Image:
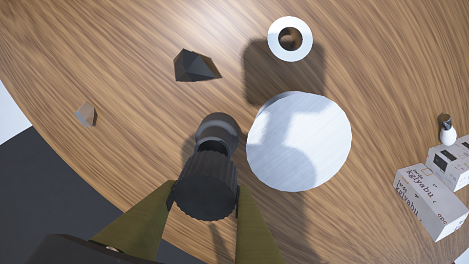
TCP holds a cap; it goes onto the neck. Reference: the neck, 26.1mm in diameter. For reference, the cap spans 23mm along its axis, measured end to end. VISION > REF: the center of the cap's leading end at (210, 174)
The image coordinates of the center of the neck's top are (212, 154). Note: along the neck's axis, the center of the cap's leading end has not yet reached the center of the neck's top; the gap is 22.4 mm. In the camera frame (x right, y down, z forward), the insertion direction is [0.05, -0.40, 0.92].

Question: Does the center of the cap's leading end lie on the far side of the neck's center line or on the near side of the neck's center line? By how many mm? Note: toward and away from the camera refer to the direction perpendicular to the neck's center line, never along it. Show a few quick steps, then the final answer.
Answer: Leading end at (210, 174), neck at (212, 154)
Gap along the axis ≈ 22.4 mm
Pushed straight on, it lands at (215, 155)
Its miss has a component of 0.4 px to the far side
Scale that way ≈ 1.25 px/mm
Offset = 0.4 / 1.25 = 0.3 mm
Answer: Far side, 0.3 mm

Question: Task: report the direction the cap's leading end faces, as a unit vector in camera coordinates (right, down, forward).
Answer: [0.06, -0.40, 0.92]

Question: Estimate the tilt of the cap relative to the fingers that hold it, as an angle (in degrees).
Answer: 0 degrees

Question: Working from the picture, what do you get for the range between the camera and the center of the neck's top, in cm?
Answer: 14.3 cm

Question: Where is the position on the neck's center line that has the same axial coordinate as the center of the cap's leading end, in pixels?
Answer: (206, 172)
